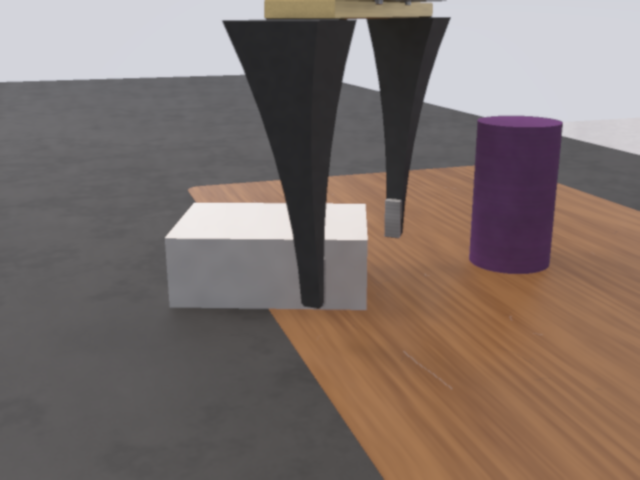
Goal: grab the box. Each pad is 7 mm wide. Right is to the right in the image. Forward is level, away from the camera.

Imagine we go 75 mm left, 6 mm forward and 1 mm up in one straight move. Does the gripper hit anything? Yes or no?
Yes
